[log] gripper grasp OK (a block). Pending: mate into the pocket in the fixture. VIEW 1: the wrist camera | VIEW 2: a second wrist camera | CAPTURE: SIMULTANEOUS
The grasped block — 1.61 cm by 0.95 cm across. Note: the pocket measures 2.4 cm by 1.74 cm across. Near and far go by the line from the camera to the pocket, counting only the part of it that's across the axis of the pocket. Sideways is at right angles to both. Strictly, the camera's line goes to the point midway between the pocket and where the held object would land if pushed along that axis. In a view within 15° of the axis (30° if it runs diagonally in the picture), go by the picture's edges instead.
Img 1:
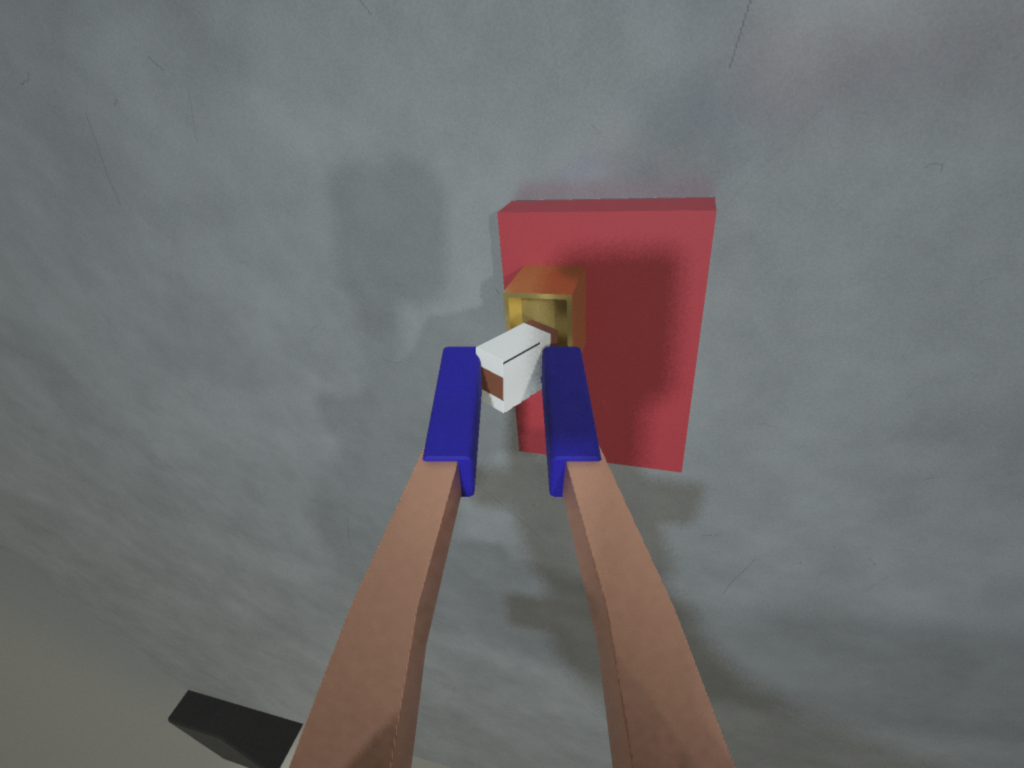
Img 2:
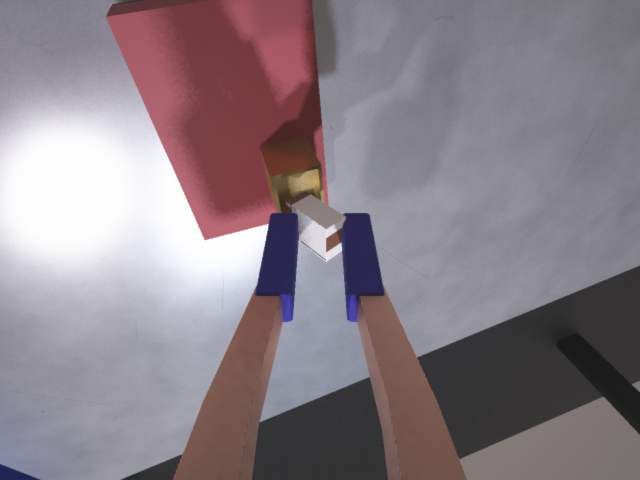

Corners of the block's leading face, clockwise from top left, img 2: (285, 201), (305, 190), (306, 222), (288, 233)
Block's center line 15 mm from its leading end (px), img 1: (507, 370)
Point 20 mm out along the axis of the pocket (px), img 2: (313, 230)

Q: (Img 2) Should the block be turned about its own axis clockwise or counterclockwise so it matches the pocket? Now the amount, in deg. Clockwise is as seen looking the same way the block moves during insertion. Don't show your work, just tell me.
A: 4.7° counterclockwise
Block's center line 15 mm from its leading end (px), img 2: (323, 231)
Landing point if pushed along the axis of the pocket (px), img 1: (550, 336)
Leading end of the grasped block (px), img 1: (543, 349)
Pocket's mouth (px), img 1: (538, 335)
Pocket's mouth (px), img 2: (300, 198)
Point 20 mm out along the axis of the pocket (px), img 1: (520, 369)
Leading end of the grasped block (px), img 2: (296, 212)
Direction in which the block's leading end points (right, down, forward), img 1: [0.68, -0.41, 0.60]
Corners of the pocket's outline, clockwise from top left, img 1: (508, 297), (566, 299), (568, 372), (514, 368)

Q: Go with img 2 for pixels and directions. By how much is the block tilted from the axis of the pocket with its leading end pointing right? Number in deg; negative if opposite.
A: -25.7
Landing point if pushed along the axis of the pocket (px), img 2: (291, 200)
